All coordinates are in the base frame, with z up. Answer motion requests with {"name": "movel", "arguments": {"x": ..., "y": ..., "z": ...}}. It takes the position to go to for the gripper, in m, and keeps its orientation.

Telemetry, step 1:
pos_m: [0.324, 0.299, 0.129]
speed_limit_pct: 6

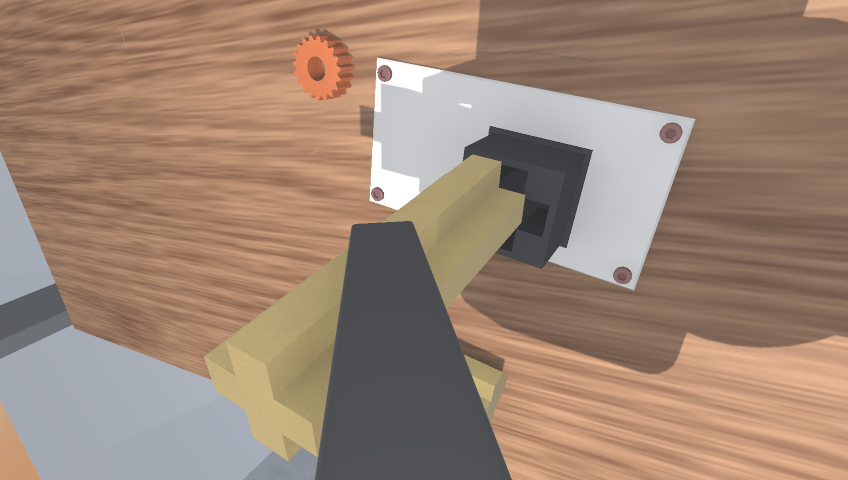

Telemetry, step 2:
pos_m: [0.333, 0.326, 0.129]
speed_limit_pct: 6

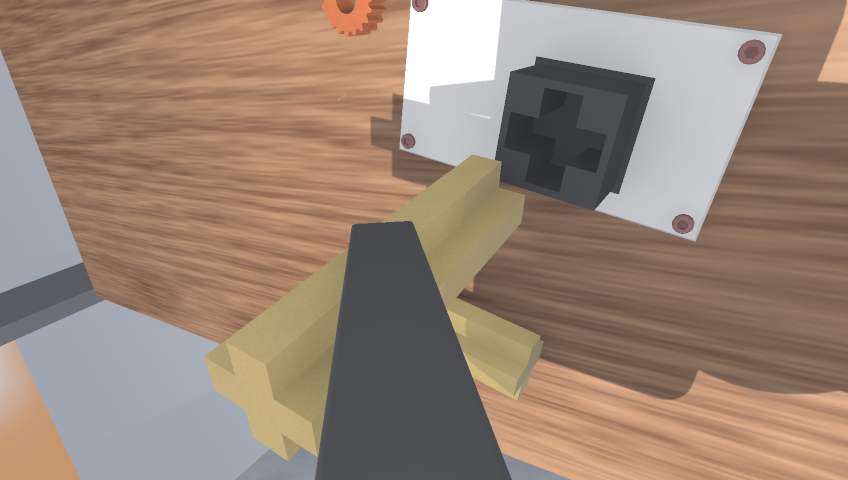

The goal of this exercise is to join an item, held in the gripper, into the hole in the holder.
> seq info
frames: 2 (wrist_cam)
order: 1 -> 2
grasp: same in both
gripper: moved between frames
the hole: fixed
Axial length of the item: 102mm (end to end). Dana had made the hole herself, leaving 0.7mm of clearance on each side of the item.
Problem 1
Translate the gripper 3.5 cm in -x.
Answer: {"name": "movel", "arguments": {"x": 0.298, "y": 0.326, "z": 0.129}}

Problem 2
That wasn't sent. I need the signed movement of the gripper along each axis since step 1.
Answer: [0.009, 0.027, 0.000]
